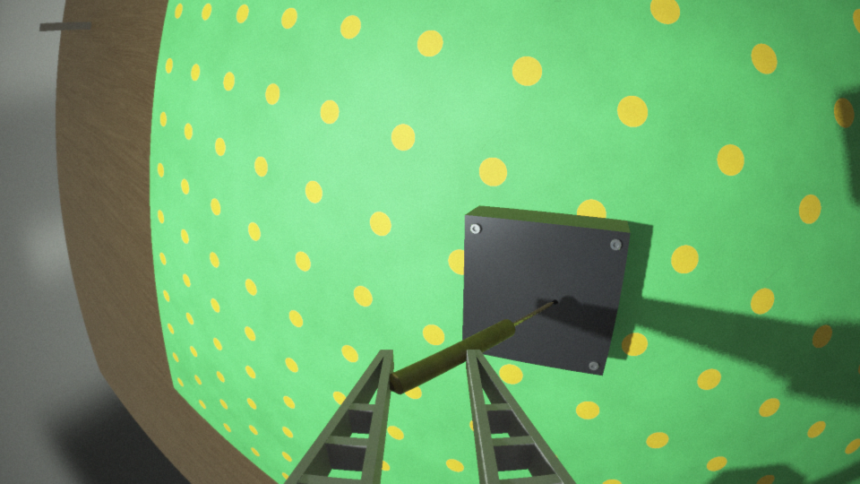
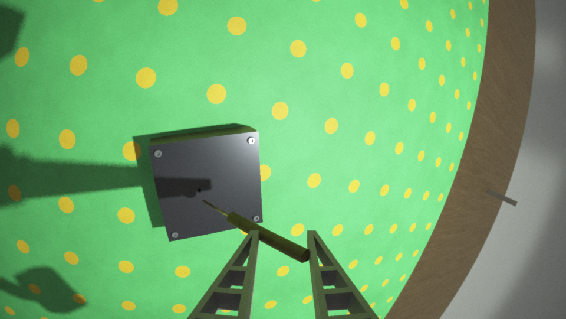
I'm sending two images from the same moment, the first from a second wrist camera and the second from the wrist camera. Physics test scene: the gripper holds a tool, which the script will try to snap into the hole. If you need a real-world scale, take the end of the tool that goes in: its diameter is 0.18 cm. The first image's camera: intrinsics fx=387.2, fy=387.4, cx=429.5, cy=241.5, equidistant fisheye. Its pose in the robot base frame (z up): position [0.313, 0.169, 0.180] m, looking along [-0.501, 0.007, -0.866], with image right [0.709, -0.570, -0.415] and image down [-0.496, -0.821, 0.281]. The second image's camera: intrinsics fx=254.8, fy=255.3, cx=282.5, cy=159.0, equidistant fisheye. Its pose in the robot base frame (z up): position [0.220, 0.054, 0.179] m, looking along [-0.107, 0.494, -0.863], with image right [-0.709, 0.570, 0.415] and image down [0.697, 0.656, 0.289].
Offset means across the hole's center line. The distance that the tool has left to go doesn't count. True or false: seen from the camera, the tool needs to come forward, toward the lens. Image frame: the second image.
True
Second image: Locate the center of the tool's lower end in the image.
(201, 199)
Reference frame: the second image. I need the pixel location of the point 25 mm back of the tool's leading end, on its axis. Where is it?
(225, 213)
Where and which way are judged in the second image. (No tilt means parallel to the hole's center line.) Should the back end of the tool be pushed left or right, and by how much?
Left, 25°
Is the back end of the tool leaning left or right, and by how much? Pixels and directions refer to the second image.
Right, 25°
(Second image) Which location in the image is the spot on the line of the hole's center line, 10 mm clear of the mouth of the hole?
(201, 197)
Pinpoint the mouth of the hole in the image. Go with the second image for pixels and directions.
(199, 190)
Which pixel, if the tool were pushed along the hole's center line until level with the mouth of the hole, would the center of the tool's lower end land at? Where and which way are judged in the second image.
(200, 195)
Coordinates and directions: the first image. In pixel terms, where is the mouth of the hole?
(555, 302)
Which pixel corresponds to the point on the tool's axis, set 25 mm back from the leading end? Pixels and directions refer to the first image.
(517, 322)
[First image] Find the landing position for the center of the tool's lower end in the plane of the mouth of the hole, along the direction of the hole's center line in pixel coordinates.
(555, 295)
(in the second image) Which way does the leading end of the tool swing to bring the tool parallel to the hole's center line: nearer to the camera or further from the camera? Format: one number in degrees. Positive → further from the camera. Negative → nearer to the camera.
4
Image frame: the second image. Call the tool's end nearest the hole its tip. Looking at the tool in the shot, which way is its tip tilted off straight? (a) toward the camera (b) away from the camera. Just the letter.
a
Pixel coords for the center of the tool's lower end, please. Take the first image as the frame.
(553, 302)
